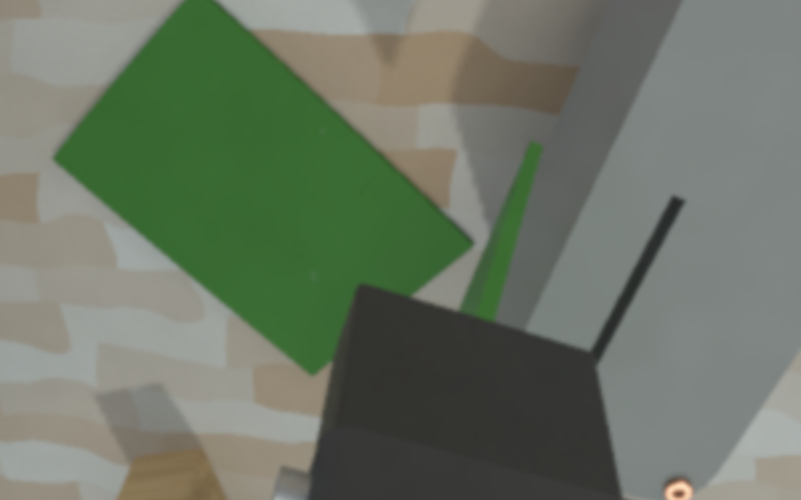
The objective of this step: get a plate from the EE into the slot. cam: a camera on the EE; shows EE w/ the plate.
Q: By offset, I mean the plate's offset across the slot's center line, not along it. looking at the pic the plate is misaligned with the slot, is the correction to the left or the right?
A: to the right
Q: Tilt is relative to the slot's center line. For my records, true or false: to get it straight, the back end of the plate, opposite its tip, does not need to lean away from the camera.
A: False
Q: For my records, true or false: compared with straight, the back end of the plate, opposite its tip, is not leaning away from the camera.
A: True
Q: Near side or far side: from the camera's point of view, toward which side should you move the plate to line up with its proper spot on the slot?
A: Far side
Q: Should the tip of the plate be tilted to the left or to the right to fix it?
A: The tip should be tilted to the left.
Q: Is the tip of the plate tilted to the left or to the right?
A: The tip is tilted to the right.
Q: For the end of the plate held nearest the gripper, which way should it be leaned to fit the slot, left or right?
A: right
